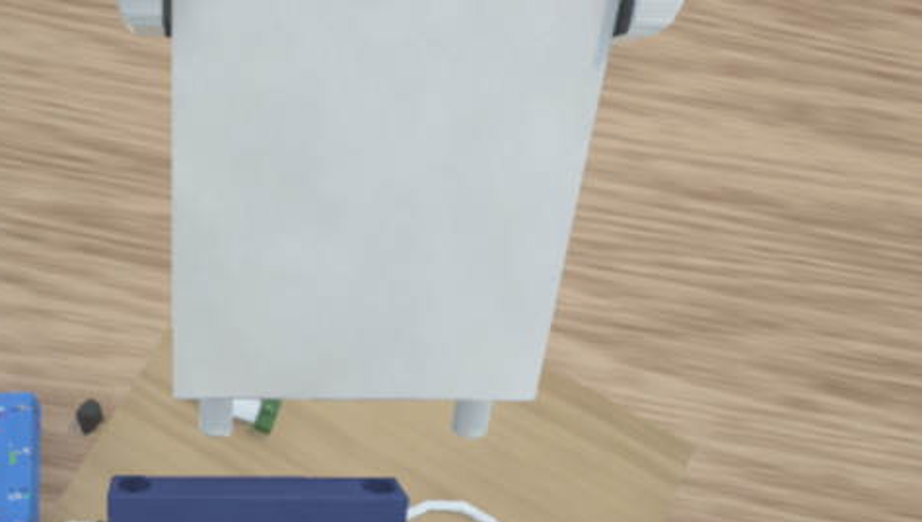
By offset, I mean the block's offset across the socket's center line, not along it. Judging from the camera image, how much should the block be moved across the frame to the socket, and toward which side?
13 mm toward the left
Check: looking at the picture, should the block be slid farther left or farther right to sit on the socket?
Farther left
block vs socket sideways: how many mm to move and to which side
13 mm, left
